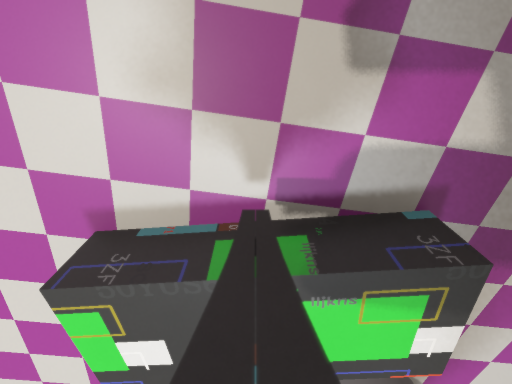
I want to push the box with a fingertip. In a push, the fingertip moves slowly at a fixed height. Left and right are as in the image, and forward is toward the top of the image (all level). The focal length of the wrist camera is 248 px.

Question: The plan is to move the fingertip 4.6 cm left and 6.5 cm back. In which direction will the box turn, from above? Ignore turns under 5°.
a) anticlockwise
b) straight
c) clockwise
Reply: a
